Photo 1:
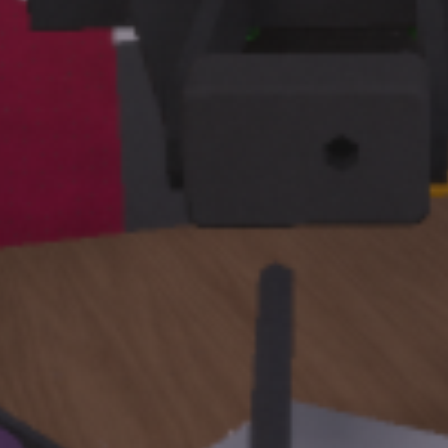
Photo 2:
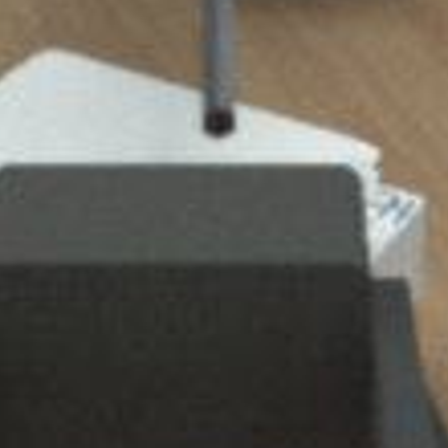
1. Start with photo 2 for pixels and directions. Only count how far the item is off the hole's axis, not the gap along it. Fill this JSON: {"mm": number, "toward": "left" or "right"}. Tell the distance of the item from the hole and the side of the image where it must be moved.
{"mm": 7.2, "toward": "left"}
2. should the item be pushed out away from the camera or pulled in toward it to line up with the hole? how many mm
pulled in toward the camera, 3.2 mm
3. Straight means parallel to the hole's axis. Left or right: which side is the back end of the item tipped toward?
Left
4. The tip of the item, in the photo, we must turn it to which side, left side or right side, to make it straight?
left
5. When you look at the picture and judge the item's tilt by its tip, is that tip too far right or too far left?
The tip is too far right.
